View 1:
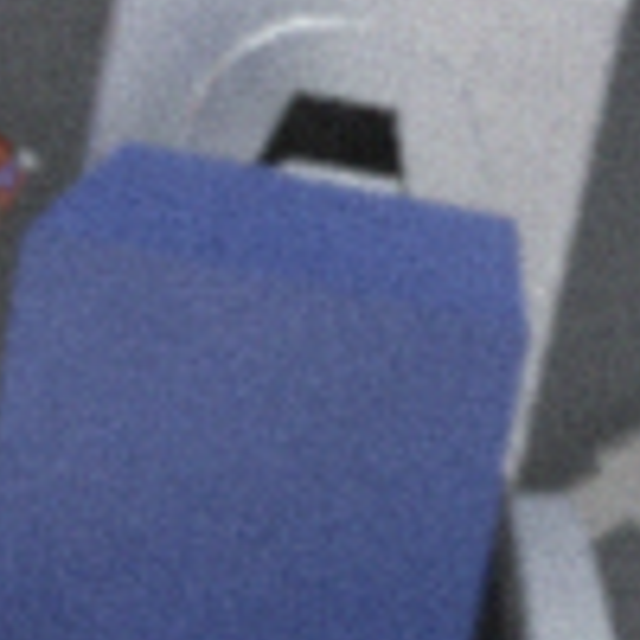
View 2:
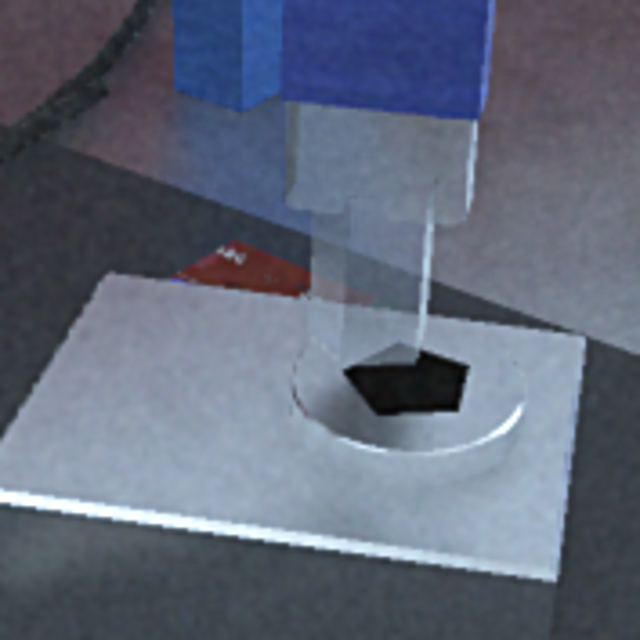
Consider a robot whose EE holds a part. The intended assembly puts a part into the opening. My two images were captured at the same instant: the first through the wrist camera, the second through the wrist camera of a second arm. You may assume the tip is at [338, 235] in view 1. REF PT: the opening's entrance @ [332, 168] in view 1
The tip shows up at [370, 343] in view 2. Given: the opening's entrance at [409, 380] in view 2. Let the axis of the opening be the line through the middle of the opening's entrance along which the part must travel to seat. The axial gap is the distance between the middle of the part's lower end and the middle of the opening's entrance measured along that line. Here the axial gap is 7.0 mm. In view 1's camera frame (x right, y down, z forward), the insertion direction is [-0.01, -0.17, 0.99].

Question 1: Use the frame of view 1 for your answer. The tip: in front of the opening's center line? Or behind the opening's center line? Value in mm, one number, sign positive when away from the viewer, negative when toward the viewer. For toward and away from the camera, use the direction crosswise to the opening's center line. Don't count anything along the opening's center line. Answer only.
+6.3
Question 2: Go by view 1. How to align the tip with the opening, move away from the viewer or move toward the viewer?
Toward
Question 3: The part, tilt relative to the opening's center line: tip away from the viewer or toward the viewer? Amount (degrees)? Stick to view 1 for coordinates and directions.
3.5° away
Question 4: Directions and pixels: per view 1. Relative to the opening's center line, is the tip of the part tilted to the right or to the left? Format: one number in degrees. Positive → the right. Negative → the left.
+8.6
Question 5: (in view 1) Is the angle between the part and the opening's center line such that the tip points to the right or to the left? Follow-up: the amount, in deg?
8.6° right
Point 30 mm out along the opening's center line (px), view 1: [353, 241]
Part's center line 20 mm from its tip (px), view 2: [377, 221]
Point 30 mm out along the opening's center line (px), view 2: [420, 213]
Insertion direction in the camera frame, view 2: [-0.08, 0.85, 0.52]
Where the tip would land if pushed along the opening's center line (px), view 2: [368, 380]
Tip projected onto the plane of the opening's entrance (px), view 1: [334, 218]
